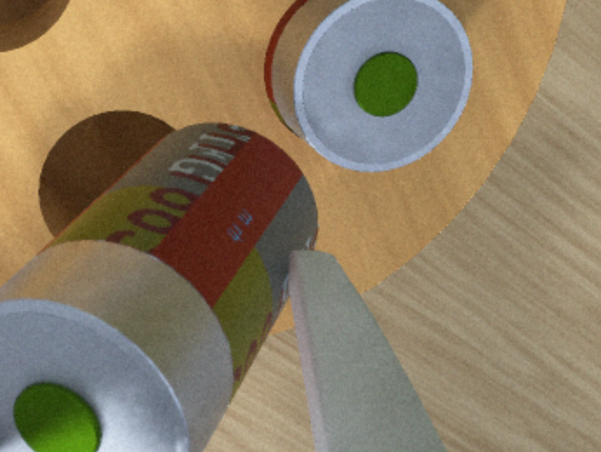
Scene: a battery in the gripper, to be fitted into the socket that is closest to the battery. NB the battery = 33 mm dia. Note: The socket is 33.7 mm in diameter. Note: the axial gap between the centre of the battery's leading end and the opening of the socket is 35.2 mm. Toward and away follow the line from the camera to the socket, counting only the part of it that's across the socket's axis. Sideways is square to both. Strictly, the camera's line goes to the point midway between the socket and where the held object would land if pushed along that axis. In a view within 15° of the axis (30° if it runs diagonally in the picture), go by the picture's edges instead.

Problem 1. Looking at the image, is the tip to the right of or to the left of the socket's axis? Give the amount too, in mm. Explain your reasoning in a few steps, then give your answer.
Tip at (222, 215), socket at (120, 191)
Gap along the axis ≈ 35.2 mm
Pushed straight in, it lands at (186, 160)
Its miss has a component of 73.4 px to the right
Scale that way ≈ 4.91 px/mm
Offset = 73.4 / 4.91 = 14.9 mm
Answer: right, 14.9 mm
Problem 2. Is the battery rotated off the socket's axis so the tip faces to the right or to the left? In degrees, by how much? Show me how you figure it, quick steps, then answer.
Tip at (222, 215)
50 mm back along its center line: (98, 372)
If it were straight, that would be at (306, 346)
The difference has a component of 199.8 px to the left
At about 8.04 px/mm, that's 199.8 / 8.04 = 24.9 mm
Its rear end leans asin(24.9 / 50) = 30° that way, so its tip points to the right
Answer: right, 30°
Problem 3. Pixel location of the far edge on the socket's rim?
(154, 258)
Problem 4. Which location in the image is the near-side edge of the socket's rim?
(83, 119)
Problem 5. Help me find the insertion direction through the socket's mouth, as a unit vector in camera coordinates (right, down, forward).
[-0.08, -0.39, 0.92]
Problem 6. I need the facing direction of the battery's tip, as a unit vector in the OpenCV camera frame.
[0.42, -0.46, 0.78]
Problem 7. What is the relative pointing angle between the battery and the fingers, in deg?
32°
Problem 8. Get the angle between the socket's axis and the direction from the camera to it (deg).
18°
